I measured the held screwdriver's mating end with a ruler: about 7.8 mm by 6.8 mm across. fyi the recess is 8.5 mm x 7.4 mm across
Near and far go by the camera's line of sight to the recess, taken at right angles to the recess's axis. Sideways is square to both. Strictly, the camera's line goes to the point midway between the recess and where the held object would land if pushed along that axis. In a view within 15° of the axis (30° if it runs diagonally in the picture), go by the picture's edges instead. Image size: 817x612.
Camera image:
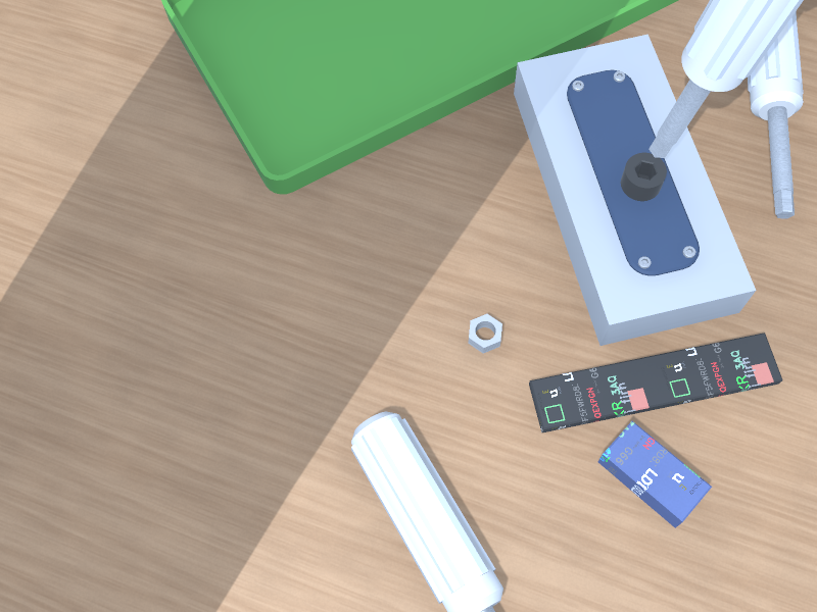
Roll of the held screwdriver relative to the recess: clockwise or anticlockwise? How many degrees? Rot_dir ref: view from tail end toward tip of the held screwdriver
anticlockwise, 14 degrees
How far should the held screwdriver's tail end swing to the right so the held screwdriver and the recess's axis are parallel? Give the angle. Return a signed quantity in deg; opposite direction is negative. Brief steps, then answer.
Tip at (658, 150)
50 mm back along its center line: (709, 71)
If it were straight, that would be at (690, 67)
The difference has a component of 18.6 px to the right
At about 3.14 px/mm, that's 18.6 / 3.14 = 5.9 mm
Its tail end leans asin(5.9 / 50) = 7° that way, so its tip points to the left
=> -7
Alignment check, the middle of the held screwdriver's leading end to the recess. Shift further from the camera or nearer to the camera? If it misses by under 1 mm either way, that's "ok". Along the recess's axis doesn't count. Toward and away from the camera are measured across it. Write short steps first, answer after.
Tip at (658, 150), recess at (645, 170)
Gap along the axis ≈ 19.0 mm
Pushed straight in, it lands at (648, 176)
Its miss has a component of 5.3 px nearer to the camera
Scale that way ≈ 2.19 px/mm
Offset = 5.3 / 2.19 = 2.4 mm
=> further
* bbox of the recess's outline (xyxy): [635, 161, 656, 179]
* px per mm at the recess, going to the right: 2.6
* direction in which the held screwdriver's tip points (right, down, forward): [-0.09, 0.36, 0.93]
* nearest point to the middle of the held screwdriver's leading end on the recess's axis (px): (655, 143)
